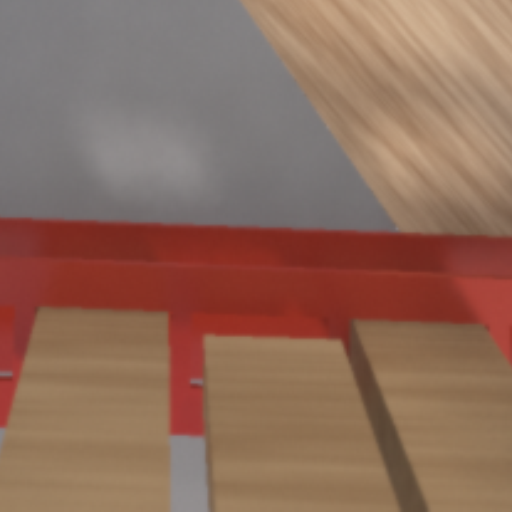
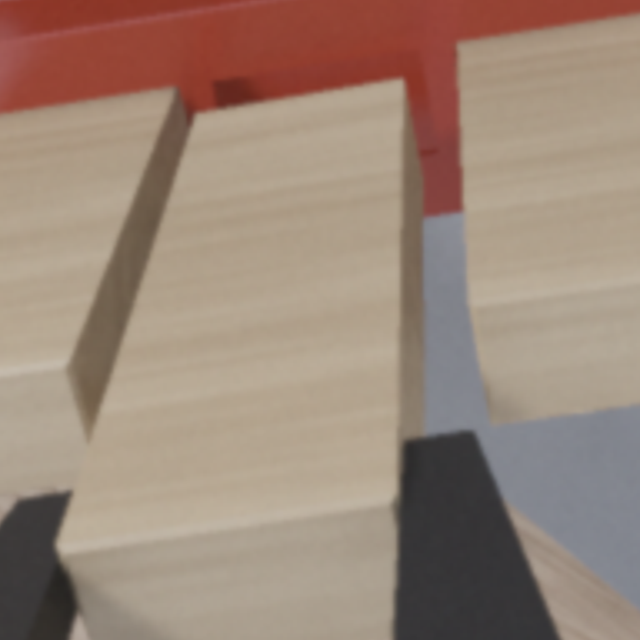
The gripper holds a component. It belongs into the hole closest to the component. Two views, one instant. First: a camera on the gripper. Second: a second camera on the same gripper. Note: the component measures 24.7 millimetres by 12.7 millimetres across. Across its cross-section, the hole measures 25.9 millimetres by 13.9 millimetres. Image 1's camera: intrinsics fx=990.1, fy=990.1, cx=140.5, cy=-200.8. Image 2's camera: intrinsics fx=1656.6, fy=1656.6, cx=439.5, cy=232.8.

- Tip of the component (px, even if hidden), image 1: [271, 372]
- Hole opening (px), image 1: [259, 353]
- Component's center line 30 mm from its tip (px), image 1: [291, 476]
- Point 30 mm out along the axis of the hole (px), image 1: [278, 449]
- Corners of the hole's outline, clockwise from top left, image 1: [192, 312], [329, 318], [328, 394], [190, 388]
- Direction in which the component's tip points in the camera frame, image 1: [0.03, 0.05, 1.00]
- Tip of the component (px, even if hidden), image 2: [310, 144]
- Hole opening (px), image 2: [325, 117]
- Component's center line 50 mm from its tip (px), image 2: [280, 352]
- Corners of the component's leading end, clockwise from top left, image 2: [202, 116], [399, 82], [417, 172], [224, 204]
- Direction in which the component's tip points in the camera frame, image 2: [-0.01, -0.43, 0.90]
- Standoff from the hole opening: 7.2 mm
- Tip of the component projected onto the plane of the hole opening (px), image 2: [314, 121]
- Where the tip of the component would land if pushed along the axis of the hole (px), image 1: [267, 352]
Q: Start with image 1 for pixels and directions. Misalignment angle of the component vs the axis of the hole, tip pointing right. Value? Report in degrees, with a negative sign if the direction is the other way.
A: +0.5
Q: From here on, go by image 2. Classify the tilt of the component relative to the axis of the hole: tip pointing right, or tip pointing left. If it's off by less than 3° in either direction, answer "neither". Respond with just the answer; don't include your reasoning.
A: neither
